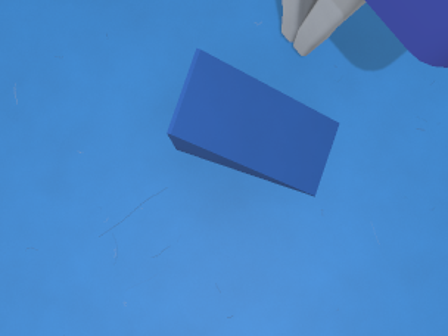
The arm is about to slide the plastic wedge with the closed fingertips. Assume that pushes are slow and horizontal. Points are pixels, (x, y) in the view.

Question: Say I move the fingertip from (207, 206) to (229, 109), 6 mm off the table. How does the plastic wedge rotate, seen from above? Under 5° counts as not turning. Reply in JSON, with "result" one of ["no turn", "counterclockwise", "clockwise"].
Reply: {"result": "clockwise"}
